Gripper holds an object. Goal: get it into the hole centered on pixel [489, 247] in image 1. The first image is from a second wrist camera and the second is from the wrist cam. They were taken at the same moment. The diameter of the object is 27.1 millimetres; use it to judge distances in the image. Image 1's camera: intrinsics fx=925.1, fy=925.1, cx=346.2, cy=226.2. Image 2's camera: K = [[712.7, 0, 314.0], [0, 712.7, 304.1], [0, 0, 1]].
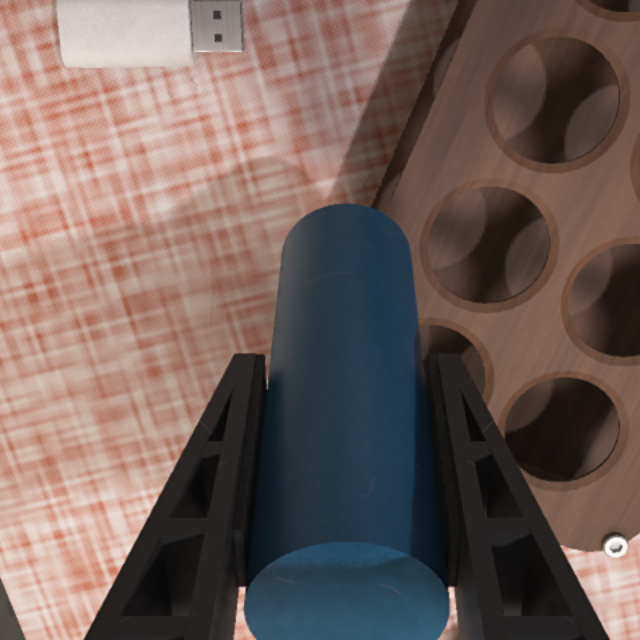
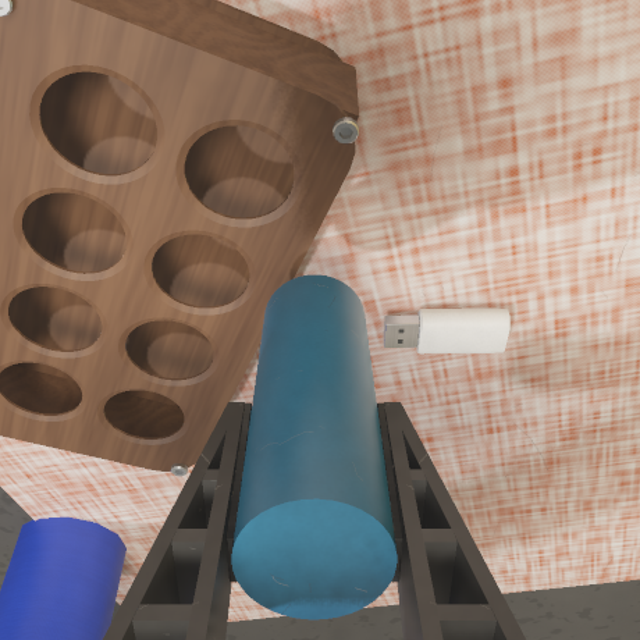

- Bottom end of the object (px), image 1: (346, 259)
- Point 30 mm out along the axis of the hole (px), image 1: (513, 290)
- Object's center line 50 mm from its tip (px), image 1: (346, 429)
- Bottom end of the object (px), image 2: (314, 320)
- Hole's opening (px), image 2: (200, 275)
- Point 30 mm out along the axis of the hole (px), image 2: (185, 353)
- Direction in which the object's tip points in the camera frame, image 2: [0.00, -0.45, 0.89]
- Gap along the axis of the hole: 16.0 mm
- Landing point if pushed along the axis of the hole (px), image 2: (315, 281)
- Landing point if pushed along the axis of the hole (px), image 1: (345, 238)
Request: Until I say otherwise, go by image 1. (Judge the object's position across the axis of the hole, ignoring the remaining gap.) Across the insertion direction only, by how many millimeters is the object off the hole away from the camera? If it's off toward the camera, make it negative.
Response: -11.5 mm
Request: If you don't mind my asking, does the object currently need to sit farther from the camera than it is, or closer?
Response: farther
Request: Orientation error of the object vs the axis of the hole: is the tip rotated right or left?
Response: Right
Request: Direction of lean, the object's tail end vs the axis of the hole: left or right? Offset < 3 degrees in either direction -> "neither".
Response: Left
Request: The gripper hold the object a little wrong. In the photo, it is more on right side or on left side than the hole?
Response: Left side
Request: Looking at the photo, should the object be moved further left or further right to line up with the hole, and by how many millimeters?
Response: Further right, 30.4 mm
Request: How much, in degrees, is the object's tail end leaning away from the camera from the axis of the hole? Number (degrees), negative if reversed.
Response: 16
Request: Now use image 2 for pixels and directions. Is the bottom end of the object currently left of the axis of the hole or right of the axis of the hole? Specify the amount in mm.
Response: Right, 32.5 mm
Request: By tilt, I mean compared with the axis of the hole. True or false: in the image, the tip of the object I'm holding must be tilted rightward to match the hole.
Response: False
